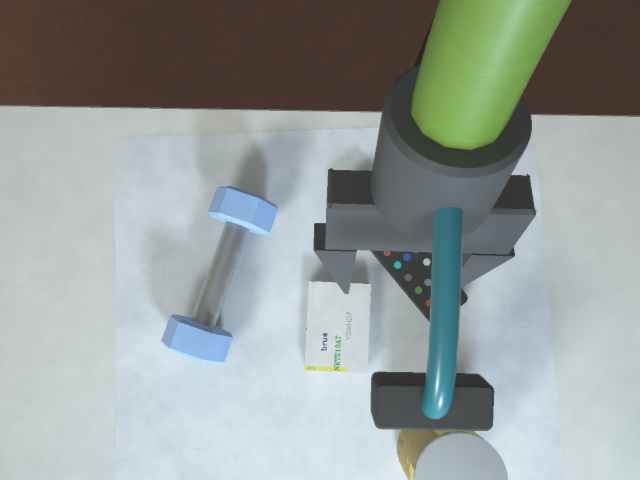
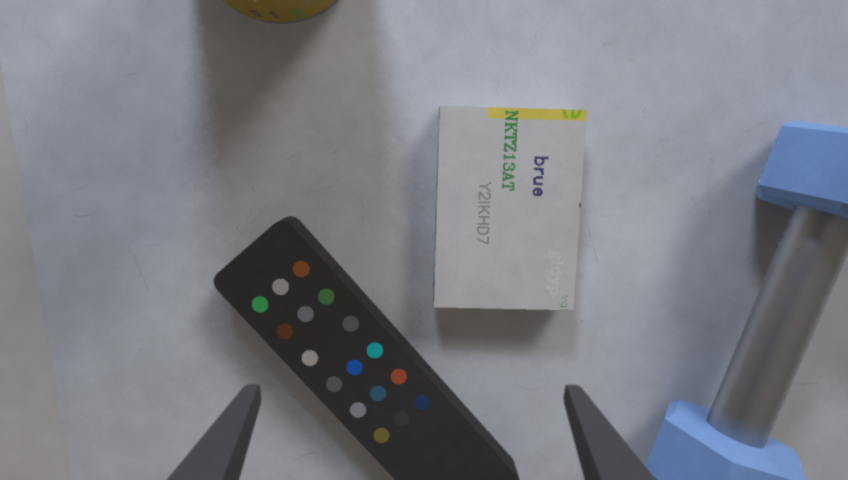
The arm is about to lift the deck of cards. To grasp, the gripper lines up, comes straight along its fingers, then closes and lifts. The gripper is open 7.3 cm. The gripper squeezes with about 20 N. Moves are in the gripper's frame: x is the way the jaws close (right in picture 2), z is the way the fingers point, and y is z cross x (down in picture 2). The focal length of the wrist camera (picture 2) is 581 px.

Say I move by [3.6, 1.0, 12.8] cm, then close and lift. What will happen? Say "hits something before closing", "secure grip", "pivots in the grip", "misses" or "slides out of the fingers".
secure grip

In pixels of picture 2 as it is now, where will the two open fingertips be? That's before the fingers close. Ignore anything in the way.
[413, 201] and [578, 202]

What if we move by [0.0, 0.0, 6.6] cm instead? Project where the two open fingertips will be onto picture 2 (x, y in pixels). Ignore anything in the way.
[306, 252] and [521, 253]

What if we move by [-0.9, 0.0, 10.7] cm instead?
[301, 200] and [483, 202]

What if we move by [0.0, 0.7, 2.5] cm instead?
[284, 345] and [541, 346]
